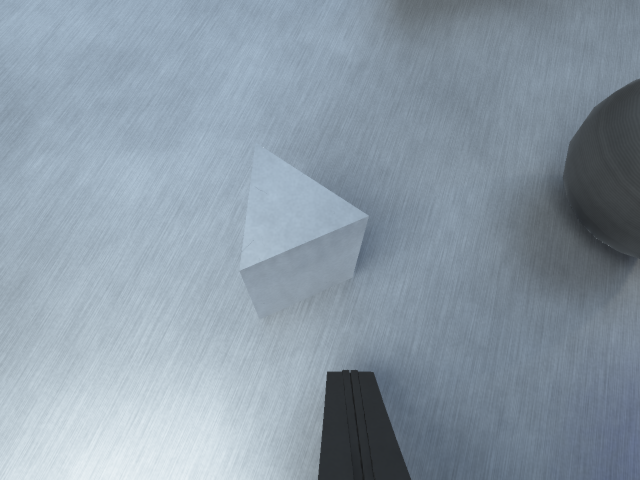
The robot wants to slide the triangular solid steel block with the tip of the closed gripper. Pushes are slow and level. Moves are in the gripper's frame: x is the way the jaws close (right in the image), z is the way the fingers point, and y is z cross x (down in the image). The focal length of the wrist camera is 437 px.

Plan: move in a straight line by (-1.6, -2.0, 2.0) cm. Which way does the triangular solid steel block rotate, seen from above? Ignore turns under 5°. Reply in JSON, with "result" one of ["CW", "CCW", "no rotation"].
{"result": "CW"}
